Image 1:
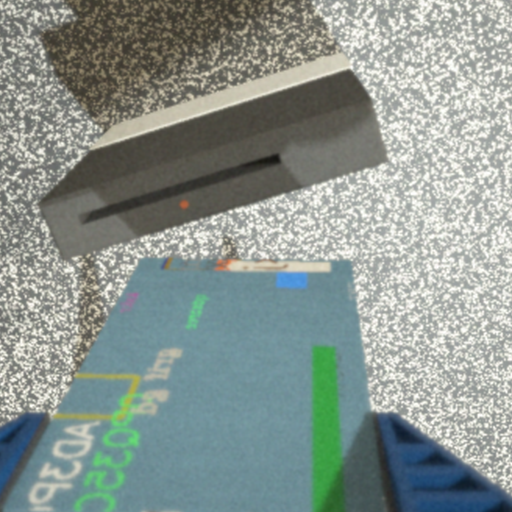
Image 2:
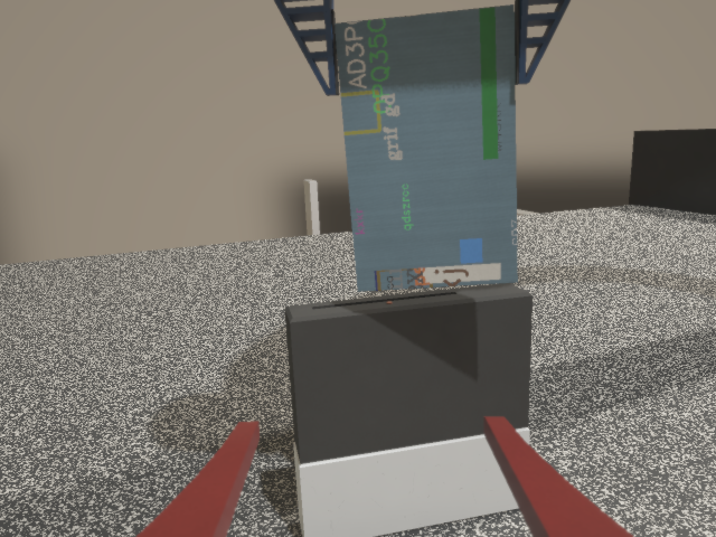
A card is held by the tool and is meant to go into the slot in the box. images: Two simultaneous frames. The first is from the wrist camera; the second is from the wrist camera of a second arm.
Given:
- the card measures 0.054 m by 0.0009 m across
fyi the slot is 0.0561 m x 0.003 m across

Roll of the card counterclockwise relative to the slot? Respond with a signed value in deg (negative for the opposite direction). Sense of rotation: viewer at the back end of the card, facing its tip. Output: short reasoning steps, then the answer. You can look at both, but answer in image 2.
Across its tip, its midline runs from [361, 291] to [513, 282]
Matched to the slot, that would run from [363, 297] to [505, 277]
So it's rolled about 18° clockwise
So: -18

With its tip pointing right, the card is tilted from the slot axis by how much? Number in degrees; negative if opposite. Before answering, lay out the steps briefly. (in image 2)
Tip at [436, 287]
50 mm back along its center line: [428, 136]
If it were straight, that would be at [435, 135]
The difference has a component of 6.5 px left
At about 3.17 px/mm, that's 6.5 / 3.17 = 2.1 mm
Its back end leans asin(2.1 / 50) = 2° that way, so its tip points right
So: 2

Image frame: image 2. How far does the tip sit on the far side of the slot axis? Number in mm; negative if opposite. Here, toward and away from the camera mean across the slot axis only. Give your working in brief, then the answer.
Image 2: tip at [436, 287], slot at [386, 300]
Image 1: tip at [246, 260], slot at [178, 189]
Let g be the gap along the axis, d the offset away from image 2's camera, and s the offset to the right in image 2
s ≈ 17.9 mm
In image 2 it looks 4.0 mm out along the axis: 0.96 g + 0.28 d - 0.01 s = 4.0
In image 1 it looks 9.7 mm out along the axis: 0.34 g - 0.85 d - 0.4 s = 9.7
Solving: g = 9.1 mm, d = -16.2 mm
So: -16.2
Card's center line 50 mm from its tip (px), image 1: [223, 371]
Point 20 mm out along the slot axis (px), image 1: [166, 216]
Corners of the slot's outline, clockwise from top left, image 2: [311, 307], [454, 291], [457, 293], [312, 309]
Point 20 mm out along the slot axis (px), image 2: [384, 247]
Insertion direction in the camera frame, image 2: [0.04, 0.97, 0.24]
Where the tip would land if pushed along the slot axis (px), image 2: [436, 312]
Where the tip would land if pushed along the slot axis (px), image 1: [247, 246]
